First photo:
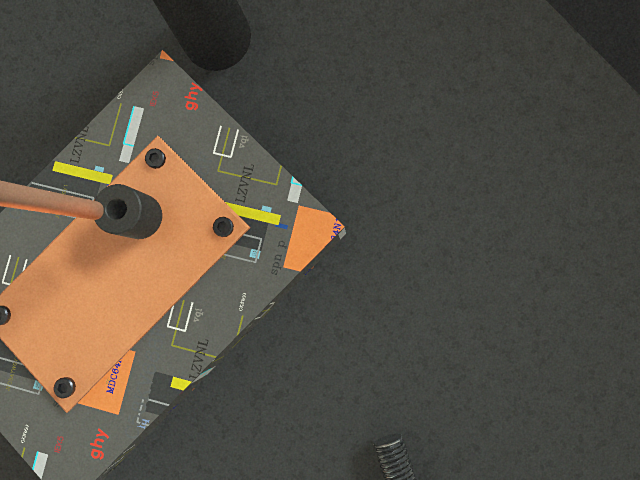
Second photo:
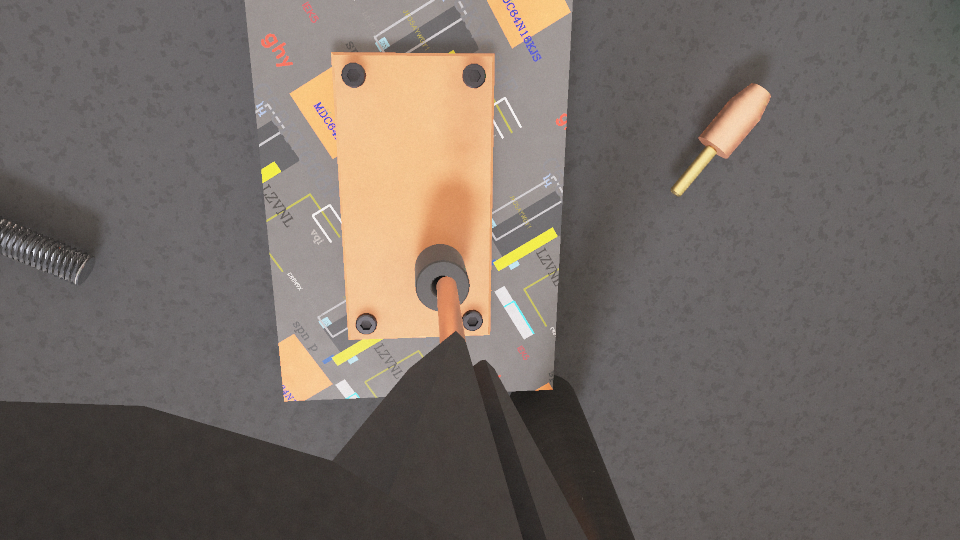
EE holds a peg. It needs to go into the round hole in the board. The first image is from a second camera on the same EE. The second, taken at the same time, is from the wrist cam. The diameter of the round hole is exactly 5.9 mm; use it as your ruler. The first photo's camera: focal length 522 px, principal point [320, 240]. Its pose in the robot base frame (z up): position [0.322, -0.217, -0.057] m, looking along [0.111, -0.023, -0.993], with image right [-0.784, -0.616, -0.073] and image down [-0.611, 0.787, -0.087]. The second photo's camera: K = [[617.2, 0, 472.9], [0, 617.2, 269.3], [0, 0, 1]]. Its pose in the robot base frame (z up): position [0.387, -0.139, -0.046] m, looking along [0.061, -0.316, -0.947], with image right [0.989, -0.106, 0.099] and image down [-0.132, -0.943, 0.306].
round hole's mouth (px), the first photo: [116, 208]
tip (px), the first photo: [94, 210]
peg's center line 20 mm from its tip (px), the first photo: [49, 202]
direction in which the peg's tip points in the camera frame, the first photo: [0.09, 0.04, 1.00]
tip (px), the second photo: [446, 286]
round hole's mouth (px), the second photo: [442, 286]
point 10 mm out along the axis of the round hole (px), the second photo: [444, 300]
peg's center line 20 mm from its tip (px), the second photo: [449, 313]
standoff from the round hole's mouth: 7.3 mm
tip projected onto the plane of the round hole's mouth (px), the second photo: [444, 276]
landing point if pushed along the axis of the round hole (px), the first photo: [107, 214]
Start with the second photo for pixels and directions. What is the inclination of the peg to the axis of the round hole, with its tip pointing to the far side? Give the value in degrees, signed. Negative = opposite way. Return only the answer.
3
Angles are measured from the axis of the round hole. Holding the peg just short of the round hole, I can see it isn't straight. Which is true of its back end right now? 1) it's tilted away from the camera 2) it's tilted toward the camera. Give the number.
2
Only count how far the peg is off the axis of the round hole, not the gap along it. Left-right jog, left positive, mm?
1.0 mm
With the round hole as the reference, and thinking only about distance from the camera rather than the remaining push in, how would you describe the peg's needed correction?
Further from the camera
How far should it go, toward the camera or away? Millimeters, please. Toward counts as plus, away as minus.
-2.6 mm
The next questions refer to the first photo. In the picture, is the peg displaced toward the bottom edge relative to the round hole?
Yes
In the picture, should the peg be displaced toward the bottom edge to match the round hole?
No
